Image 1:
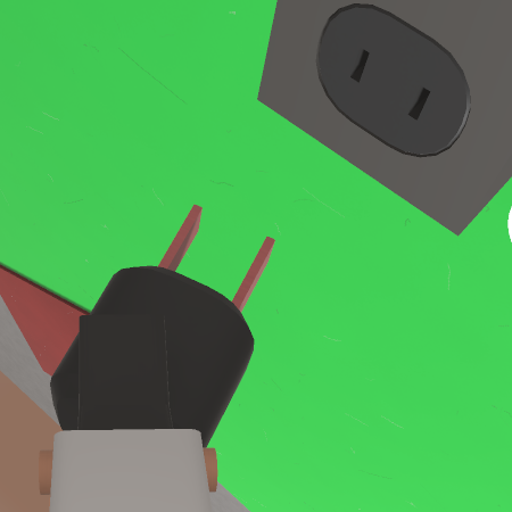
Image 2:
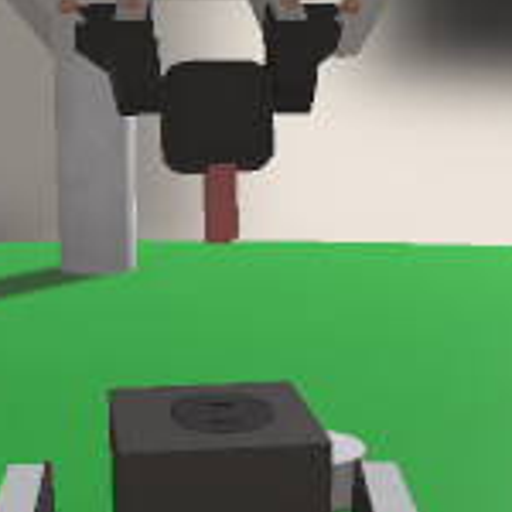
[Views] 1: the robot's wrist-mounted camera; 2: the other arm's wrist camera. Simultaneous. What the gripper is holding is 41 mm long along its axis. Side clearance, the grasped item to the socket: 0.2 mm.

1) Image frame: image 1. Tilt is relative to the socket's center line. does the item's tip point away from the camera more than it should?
yes

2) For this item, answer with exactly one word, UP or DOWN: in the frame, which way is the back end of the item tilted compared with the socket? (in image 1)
DOWN

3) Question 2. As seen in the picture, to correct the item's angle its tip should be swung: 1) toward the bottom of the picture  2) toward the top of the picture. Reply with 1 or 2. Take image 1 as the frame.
1

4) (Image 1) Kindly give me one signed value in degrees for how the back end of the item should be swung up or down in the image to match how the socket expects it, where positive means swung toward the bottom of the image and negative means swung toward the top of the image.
-14°

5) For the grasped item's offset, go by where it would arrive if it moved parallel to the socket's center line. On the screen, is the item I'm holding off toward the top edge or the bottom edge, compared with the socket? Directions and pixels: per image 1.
top

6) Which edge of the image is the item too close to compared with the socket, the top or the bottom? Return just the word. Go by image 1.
top
